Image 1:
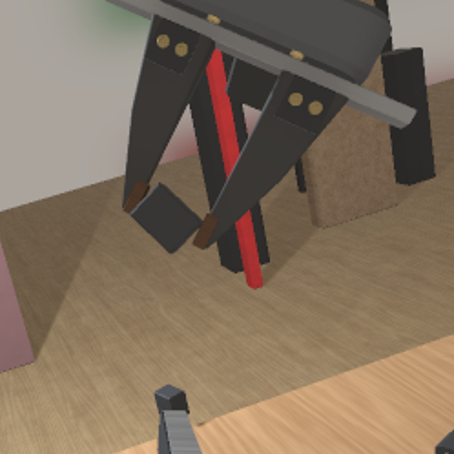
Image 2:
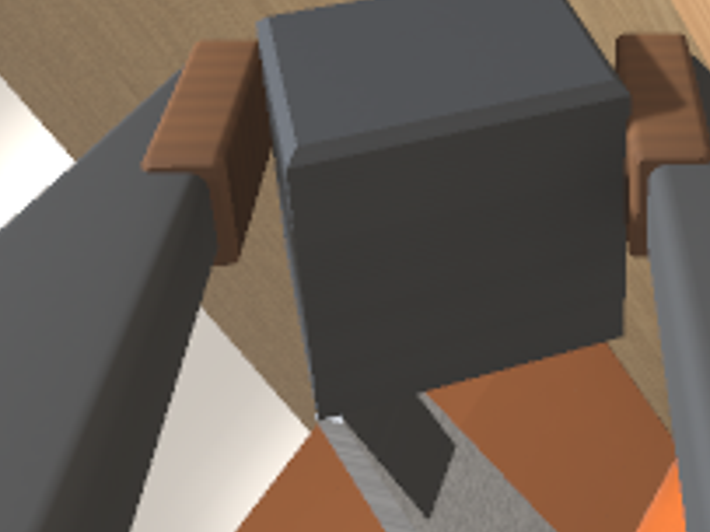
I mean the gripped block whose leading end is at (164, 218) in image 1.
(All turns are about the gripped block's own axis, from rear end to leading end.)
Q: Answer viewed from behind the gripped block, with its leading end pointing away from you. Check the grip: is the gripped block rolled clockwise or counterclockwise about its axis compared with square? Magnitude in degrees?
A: counterclockwise, 17°

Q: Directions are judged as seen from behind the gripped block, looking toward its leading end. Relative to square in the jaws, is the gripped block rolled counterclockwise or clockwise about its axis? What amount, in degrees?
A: counterclockwise, 17°

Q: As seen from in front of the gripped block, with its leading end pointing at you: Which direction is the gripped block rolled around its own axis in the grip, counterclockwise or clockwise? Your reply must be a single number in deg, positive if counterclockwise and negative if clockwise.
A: -17

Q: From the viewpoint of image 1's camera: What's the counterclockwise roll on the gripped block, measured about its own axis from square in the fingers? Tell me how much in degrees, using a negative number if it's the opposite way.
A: -17

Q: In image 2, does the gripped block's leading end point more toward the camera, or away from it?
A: away
